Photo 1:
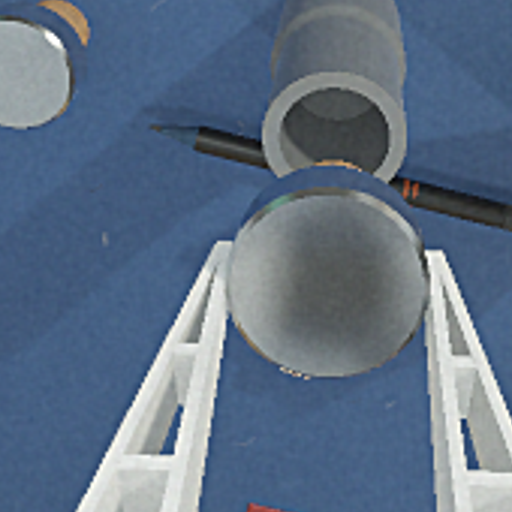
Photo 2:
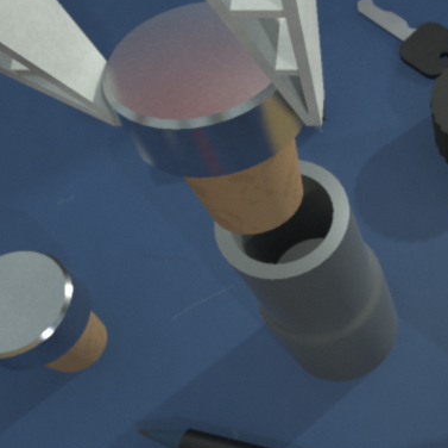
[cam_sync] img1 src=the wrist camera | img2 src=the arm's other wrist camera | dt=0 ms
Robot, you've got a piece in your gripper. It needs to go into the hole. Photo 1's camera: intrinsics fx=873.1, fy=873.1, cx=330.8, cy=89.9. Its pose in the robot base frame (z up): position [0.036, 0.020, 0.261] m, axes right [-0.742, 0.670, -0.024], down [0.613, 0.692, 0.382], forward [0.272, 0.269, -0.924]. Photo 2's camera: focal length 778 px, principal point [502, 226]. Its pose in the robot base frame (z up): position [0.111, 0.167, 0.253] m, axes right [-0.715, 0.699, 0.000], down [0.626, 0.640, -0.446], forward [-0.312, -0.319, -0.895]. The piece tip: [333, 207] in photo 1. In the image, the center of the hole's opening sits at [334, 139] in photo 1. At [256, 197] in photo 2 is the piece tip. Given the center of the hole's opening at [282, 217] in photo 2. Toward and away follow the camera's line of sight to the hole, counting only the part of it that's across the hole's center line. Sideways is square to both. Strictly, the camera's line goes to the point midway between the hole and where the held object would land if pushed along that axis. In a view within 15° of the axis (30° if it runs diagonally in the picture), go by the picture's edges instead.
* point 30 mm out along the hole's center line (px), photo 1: [331, 213]
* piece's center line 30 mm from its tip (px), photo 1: [328, 271]
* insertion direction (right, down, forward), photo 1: [0.02, -0.38, 0.92]
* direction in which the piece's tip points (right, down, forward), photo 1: [0.03, -0.20, 0.98]
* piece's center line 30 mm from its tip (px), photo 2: [210, 84]
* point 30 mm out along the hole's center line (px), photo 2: [242, 144]
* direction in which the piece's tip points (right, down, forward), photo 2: [0.01, 0.61, 0.80]
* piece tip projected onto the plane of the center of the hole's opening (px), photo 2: [280, 238]
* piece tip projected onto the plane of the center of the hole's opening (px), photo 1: [335, 161]
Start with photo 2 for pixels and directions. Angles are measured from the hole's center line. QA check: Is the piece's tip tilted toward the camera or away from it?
The tip is tilted 9° toward the camera.
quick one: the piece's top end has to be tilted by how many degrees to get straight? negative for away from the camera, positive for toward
+9°
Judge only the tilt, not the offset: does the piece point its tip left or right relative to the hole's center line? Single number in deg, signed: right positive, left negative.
-5
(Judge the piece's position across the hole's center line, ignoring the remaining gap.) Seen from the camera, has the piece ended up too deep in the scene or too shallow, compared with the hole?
Too shallow
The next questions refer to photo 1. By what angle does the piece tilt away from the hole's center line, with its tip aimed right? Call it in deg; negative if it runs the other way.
1
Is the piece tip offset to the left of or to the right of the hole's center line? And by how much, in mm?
right, 0.3 mm
